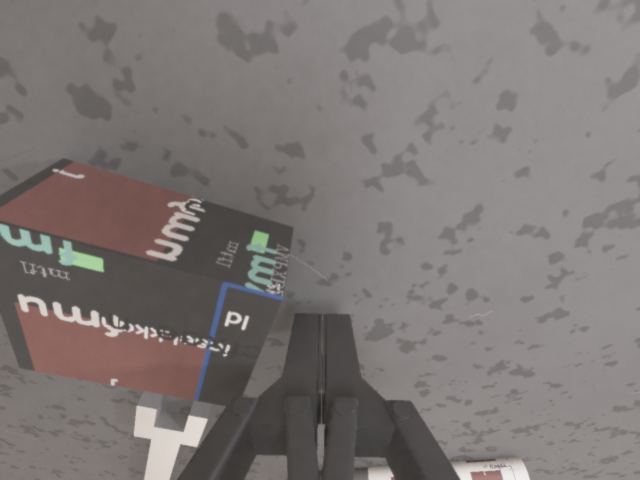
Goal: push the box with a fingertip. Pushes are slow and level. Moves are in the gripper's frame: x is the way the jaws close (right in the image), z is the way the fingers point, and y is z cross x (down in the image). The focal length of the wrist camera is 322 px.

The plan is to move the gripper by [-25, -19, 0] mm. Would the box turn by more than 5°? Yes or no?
Yes

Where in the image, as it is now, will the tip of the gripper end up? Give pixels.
[249, 294]

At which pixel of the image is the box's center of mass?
[159, 296]

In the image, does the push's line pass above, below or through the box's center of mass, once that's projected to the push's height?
Above it
